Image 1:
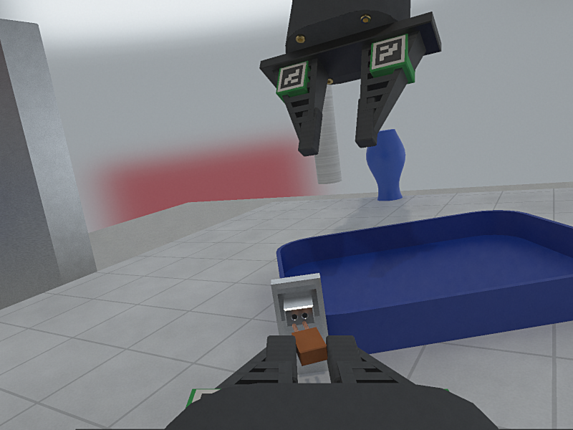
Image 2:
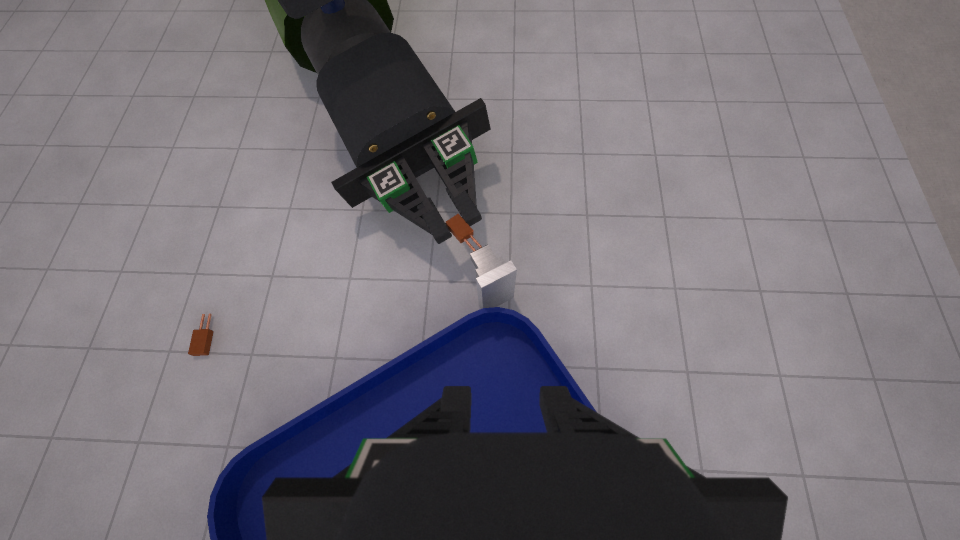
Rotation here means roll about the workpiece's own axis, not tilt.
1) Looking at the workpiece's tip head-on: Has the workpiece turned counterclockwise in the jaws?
No
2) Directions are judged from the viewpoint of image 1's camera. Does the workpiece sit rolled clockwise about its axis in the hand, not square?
No
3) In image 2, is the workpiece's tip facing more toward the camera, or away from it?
Toward
